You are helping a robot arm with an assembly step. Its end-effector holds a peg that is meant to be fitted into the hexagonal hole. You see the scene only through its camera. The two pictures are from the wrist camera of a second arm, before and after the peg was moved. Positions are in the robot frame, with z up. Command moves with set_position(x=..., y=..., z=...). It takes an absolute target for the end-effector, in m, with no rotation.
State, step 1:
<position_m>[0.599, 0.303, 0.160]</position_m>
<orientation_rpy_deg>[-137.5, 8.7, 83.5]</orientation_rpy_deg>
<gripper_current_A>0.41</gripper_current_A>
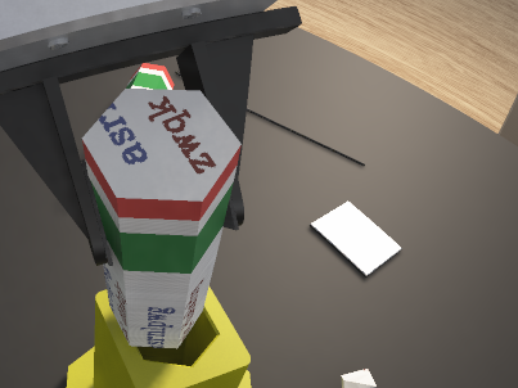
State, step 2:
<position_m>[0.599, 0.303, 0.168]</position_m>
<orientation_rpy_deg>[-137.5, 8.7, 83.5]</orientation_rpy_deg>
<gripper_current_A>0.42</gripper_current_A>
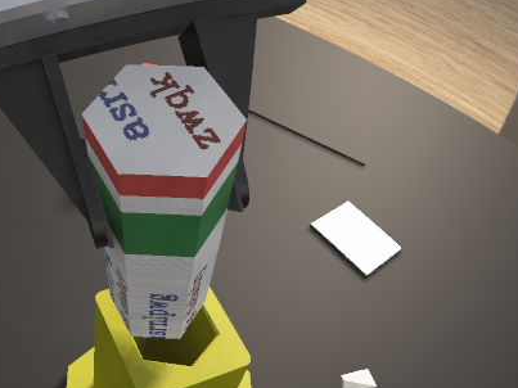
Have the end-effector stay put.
set_position(x=0.599, y=0.303, z=0.168)

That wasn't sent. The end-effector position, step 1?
[0.599, 0.303, 0.160]
